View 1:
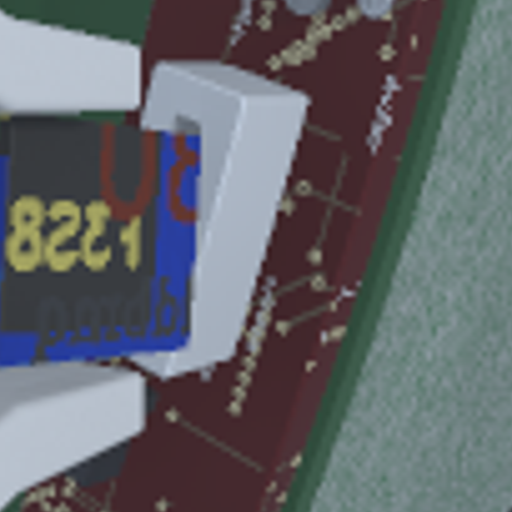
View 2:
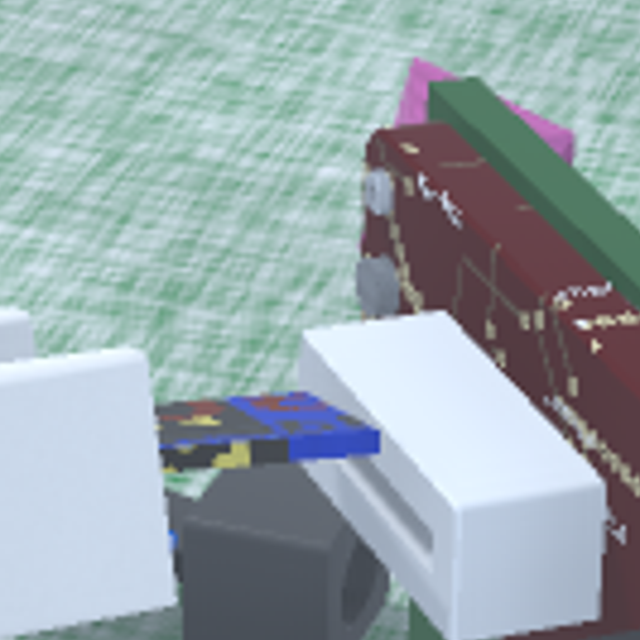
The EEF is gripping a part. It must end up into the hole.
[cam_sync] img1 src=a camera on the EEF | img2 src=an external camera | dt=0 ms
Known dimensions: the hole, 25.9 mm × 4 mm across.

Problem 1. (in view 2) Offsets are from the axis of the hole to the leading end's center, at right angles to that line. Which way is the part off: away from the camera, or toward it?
toward

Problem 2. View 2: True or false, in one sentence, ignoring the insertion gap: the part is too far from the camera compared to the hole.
False, it is not too far from the camera.

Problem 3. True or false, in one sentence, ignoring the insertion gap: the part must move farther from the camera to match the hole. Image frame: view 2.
True, it must move farther from the camera.

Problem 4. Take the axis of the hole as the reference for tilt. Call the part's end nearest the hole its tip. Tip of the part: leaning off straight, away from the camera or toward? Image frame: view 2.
Toward

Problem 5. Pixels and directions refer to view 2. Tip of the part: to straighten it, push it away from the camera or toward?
Away

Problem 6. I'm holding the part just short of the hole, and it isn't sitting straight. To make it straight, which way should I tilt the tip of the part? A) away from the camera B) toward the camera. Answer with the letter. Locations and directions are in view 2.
A

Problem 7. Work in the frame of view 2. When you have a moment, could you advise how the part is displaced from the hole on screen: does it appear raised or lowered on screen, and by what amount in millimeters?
Raised, 5.7 mm

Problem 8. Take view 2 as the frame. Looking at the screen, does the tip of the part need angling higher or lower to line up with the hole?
Higher
